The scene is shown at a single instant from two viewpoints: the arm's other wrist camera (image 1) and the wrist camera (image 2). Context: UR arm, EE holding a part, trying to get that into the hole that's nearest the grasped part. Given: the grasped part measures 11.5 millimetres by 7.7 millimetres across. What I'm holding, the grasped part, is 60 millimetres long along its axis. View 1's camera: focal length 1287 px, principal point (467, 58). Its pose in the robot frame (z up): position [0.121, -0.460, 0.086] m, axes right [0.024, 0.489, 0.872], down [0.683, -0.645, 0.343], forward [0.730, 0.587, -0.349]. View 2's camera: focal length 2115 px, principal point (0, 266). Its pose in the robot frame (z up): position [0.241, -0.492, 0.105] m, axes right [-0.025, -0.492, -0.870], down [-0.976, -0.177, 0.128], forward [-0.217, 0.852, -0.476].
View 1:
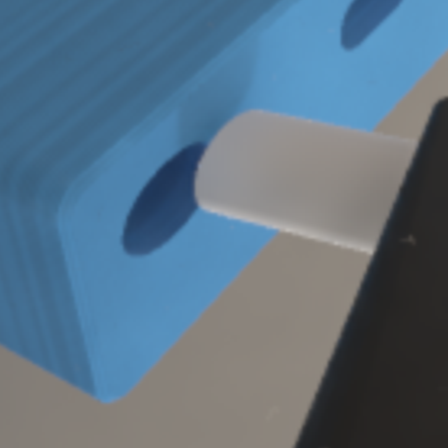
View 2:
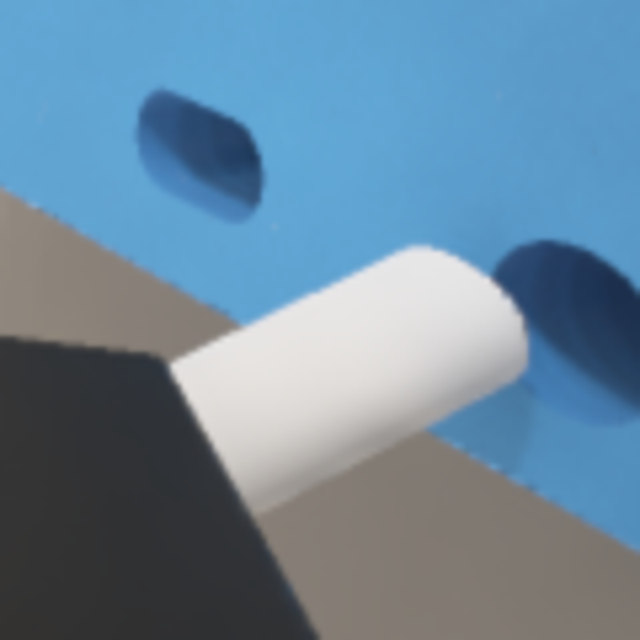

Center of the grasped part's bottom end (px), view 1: (229, 158)
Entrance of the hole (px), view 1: (171, 198)
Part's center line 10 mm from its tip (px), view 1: (315, 178)
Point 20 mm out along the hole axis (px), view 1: (359, 288)
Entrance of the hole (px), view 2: (572, 332)
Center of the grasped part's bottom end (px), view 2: (464, 311)
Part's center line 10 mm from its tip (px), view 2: (319, 384)
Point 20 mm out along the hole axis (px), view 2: (261, 392)
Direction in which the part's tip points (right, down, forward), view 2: [0.85, -0.38, 0.38]
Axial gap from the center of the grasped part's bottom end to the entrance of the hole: 0.2 cm
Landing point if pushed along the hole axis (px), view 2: (489, 306)
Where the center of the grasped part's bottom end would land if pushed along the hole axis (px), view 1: (214, 151)
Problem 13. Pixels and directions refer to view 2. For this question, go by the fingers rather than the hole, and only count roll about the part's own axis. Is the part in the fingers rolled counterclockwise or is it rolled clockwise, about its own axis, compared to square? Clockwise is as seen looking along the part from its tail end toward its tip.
Counterclockwise
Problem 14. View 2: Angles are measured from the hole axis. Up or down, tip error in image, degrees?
Up 14.0°
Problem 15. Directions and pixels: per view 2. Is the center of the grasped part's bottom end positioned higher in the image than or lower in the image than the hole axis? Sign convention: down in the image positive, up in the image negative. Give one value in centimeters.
-0.2
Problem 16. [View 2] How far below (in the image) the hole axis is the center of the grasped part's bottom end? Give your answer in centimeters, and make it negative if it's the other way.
-0.2
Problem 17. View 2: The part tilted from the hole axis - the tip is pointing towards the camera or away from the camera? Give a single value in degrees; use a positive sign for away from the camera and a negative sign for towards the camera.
-6.6
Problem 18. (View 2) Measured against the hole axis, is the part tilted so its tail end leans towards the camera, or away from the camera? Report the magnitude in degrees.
6.6° away
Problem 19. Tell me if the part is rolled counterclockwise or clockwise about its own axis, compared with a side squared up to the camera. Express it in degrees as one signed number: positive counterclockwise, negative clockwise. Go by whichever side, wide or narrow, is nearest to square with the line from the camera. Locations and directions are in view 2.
-31.5
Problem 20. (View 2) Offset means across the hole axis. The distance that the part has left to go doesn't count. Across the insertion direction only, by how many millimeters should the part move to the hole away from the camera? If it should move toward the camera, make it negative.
-6 mm
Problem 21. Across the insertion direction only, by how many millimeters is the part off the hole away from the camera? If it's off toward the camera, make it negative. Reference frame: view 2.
+6 mm
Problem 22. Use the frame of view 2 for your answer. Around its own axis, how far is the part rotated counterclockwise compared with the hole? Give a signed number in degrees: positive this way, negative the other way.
4.8
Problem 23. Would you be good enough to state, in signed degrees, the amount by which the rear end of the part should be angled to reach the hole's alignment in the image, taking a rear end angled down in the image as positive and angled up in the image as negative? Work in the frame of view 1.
+8.6°
